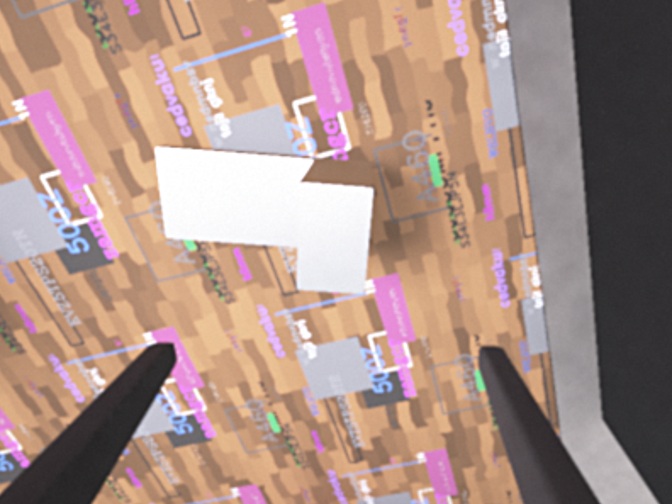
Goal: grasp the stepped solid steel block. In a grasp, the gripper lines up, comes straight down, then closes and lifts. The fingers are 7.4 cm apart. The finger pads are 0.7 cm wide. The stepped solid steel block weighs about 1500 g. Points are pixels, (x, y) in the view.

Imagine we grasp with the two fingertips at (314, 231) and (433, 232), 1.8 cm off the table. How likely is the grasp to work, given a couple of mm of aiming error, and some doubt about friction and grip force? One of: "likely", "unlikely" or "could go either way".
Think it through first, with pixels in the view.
Way in: a finger hits the stepped solid steel block at (301, 258).
Answer: unlikely
